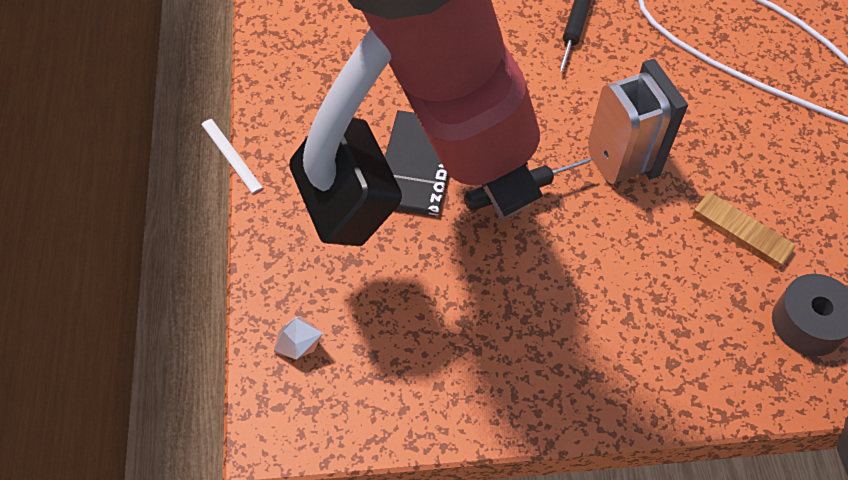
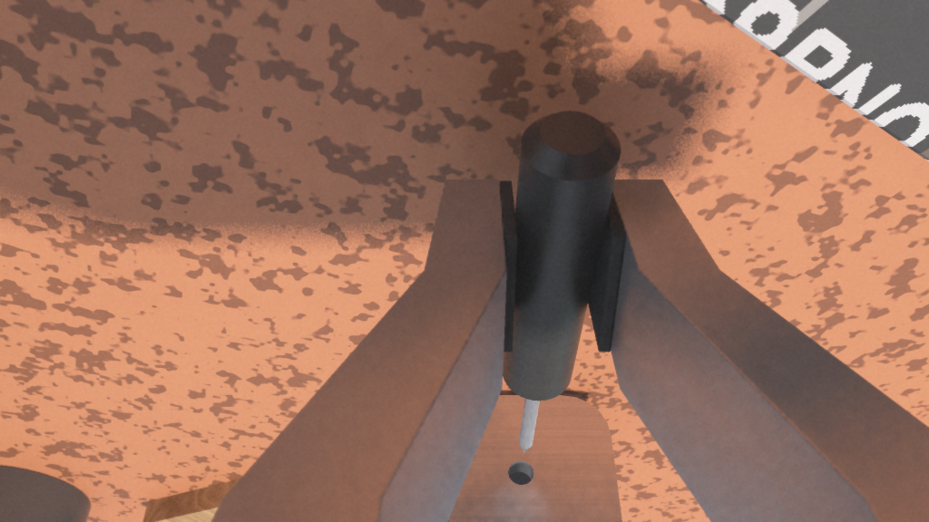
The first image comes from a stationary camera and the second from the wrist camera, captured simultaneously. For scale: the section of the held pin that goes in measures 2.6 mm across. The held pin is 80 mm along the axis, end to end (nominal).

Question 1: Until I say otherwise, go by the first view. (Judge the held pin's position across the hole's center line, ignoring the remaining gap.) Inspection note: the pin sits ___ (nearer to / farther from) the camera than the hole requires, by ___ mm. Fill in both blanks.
Farther from, 1 mm

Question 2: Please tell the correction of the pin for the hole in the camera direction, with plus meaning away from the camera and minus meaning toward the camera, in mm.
-1 mm
